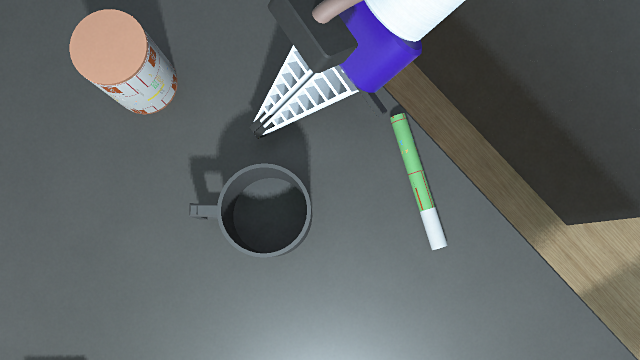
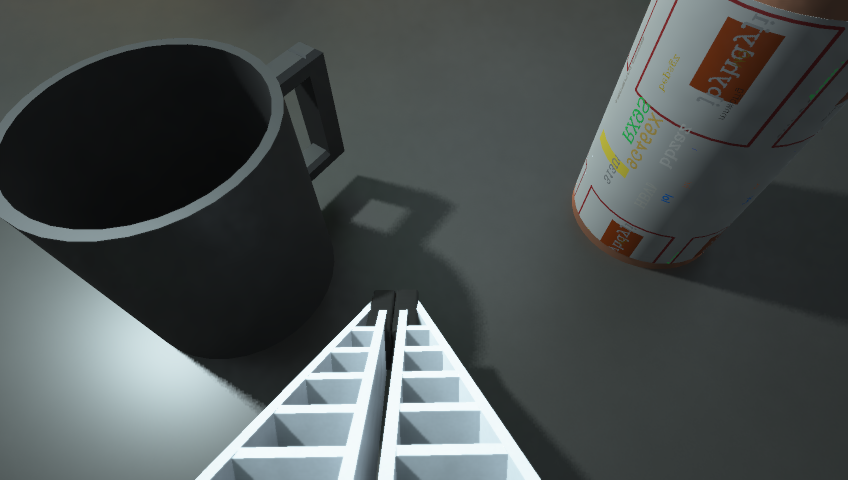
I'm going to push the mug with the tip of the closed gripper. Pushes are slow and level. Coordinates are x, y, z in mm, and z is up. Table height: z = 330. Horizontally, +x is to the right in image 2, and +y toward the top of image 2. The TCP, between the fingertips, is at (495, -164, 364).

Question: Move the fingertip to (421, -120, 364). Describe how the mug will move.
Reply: It slides along with almost no turn.

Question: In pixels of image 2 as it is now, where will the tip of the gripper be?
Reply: (216, 208)
